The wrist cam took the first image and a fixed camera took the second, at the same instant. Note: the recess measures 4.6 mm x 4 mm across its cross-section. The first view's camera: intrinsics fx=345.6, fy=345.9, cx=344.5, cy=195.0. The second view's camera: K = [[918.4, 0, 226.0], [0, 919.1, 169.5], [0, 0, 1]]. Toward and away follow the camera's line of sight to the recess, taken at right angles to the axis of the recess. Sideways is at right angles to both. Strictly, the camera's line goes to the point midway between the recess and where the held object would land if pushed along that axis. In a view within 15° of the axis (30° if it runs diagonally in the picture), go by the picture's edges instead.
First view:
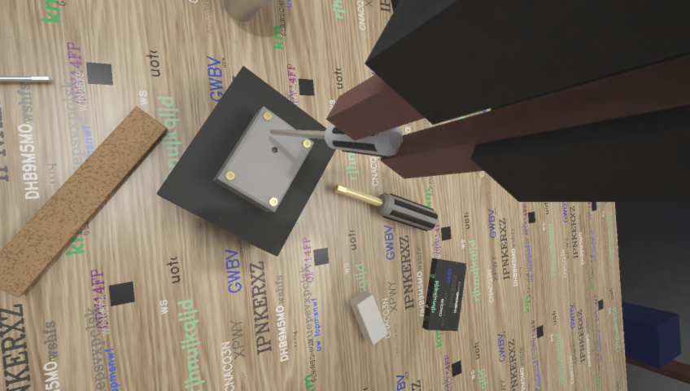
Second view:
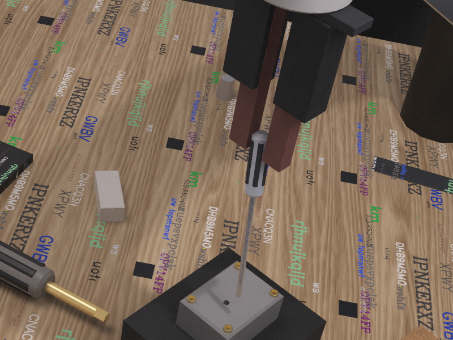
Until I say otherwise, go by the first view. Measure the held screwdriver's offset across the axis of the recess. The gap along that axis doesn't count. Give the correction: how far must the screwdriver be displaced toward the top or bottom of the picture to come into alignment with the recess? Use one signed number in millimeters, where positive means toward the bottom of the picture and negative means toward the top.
+11.3 mm
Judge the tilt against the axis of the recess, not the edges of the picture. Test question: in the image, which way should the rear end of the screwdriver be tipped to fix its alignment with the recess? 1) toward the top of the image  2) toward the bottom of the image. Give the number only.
1
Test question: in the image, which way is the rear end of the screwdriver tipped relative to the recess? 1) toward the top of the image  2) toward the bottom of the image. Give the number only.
2
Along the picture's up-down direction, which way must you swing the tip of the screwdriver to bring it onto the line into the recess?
Downward
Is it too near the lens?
Yes
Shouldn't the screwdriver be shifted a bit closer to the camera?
No
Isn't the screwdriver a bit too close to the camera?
Yes
